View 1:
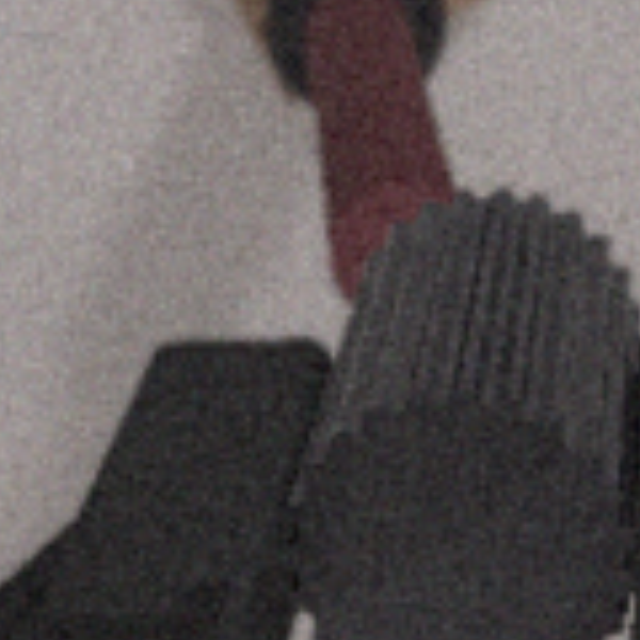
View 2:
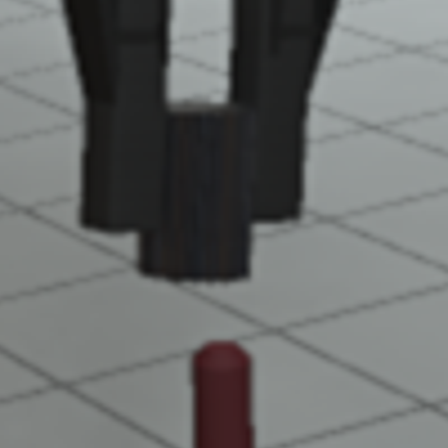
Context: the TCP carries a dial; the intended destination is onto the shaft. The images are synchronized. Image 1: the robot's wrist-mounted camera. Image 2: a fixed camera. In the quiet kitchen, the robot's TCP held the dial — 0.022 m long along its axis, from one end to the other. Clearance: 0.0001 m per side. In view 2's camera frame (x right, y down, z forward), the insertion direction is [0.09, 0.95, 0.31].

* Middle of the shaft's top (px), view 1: [402, 264]
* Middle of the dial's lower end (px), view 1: [497, 327]
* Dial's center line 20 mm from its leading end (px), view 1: [463, 536]
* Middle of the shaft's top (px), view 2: [221, 345]
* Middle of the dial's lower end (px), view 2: [193, 274]
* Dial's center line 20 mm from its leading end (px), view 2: [200, 120]
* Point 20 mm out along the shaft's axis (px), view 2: [216, 201]
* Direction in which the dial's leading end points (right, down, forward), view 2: [-0.02, 0.99, 0.15]
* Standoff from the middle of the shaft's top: 11 mm
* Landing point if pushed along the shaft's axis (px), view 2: [195, 353]
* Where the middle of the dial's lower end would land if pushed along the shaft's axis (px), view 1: [477, 259]
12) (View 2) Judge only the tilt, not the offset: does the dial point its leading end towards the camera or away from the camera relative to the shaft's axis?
Towards
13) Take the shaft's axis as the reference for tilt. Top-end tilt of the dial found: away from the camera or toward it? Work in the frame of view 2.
The top end is tilted 11° away from the camera.
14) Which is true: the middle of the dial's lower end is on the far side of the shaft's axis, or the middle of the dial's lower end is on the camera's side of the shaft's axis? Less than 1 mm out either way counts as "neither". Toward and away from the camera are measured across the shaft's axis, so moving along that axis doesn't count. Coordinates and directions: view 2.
Camera's side
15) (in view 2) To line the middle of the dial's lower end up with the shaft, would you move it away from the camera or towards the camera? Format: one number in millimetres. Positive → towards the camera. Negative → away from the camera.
-2
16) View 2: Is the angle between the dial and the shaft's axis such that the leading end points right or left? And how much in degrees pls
Left, 4°
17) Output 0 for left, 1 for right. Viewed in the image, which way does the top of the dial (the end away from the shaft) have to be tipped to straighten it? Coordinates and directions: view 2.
0
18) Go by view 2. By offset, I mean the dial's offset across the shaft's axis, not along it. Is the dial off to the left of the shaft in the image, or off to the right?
It's off to the left.
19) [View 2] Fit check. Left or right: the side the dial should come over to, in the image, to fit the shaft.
Right
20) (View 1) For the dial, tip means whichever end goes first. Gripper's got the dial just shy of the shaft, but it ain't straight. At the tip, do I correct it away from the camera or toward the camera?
Away
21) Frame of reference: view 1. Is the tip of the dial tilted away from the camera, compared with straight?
No
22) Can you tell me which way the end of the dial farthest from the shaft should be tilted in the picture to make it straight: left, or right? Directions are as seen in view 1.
Right
